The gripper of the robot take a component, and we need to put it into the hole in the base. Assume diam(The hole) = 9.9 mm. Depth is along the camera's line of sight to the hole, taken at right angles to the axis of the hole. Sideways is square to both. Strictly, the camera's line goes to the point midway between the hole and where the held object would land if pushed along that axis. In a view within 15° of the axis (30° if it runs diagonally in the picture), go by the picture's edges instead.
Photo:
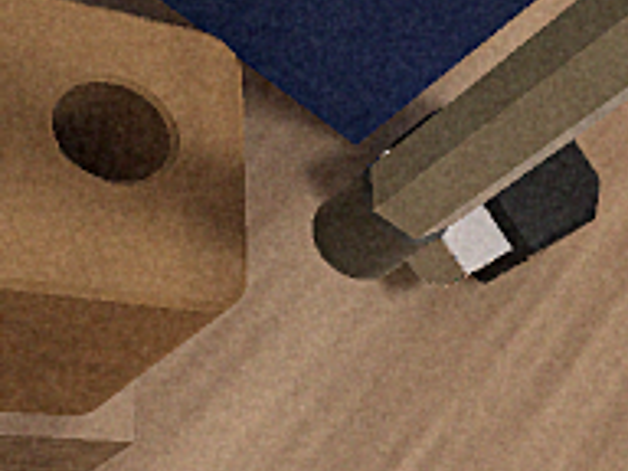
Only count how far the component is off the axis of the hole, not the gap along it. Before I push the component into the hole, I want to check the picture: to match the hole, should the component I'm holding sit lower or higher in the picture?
higher
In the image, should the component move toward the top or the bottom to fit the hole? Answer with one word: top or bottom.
top
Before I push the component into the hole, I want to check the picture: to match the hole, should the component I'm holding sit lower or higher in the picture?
higher
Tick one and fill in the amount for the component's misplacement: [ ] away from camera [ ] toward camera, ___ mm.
Away from camera, 7.8 mm
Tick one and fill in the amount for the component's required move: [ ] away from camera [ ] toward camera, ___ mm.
Toward camera, 7.8 mm
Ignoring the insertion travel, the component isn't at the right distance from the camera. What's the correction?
Bring it closer to the camera.
